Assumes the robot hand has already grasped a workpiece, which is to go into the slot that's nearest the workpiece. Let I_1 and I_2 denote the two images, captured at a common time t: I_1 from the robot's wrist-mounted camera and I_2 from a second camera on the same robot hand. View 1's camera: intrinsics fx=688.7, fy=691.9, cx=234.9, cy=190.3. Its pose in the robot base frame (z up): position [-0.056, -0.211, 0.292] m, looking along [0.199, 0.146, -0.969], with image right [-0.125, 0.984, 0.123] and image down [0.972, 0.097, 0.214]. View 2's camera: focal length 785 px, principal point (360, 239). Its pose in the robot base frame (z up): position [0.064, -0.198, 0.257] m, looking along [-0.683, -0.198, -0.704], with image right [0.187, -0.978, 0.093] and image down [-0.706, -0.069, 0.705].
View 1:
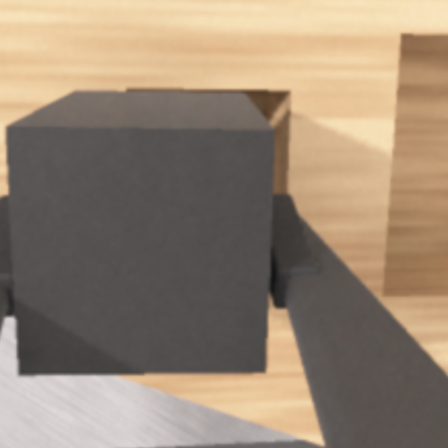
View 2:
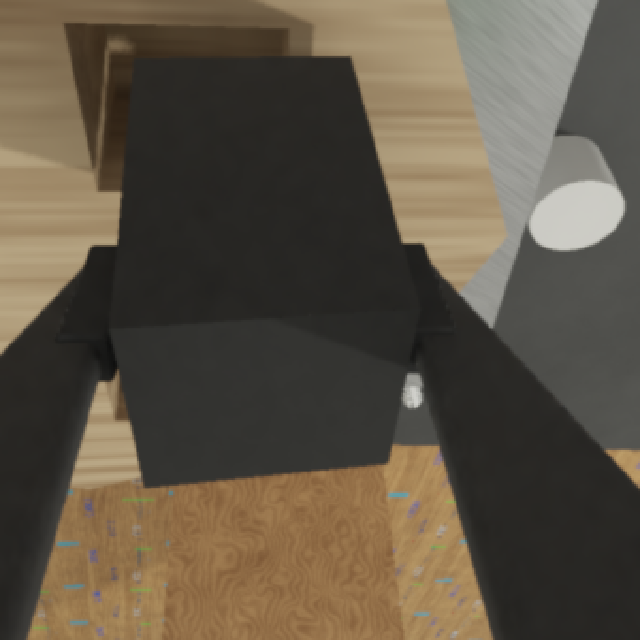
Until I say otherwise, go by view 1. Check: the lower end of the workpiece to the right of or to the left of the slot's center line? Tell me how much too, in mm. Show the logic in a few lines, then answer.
Leading end at (160, 174), slot at (208, 171)
Gap along the axis ≈ 7.2 mm
Pushed straight in, it lands at (160, 168)
Its miss has a component of 48.6 px to the left
Scale that way ≈ 4.27 px/mm
Offset = 48.6 / 4.27 = 11.4 mm
Answer: 11.4 mm left
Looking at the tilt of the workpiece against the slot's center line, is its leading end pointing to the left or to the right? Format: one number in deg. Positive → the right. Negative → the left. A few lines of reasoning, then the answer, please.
Leading end at (160, 174)
50 mm back along its center line: (146, 240)
If it were straight, that would be at (166, 236)
The difference has a component of 20.5 px to the left
At about 6.58 px/mm, that's 20.5 / 6.58 = 3.1 mm
Its tail end leans asin(3.1 / 50) = 4° that way, so its leading end points to the right
Answer: 4
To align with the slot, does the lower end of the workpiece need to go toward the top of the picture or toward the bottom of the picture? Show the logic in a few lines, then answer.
Leading end at (160, 174), slot at (208, 171)
Gap along the axis ≈ 7.2 mm
Pushed straight in, it lands at (160, 168)
Its miss has a component of 4.0 px toward the top of the picture
Scale that way ≈ 4.21 px/mm
Offset = 4.0 / 4.21 = 1.0 mm
Answer: Down
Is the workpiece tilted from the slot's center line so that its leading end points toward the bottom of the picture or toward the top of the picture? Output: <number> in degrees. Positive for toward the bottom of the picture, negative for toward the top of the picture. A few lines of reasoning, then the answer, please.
Leading end at (160, 174)
50 mm back along its center line: (146, 240)
If it were straight, that would be at (166, 236)
The difference has a component of 3.1 px toward the bottom of the picture
At about 6.32 px/mm, that's 3.1 / 6.32 = 0.5 mm
Its tail end leans asin(0.5 / 50) = 1° that way, so its leading end points toward the top of the picture
Answer: -1
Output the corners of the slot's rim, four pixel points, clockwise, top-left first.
(125, 87), (291, 89), (285, 247), (127, 250)
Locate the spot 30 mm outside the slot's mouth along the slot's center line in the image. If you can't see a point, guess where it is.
(222, 200)
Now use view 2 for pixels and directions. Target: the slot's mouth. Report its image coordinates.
(186, 116)
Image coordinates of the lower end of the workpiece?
(246, 143)
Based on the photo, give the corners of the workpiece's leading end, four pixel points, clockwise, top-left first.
(133, 58), (350, 55), (337, 212), (155, 220)
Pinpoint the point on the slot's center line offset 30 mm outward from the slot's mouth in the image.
(174, 225)
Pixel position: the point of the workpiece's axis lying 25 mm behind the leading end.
(254, 236)
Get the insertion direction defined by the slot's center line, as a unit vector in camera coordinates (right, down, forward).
[-0.09, -0.70, 0.70]
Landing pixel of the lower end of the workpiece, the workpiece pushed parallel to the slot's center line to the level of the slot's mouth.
(247, 120)
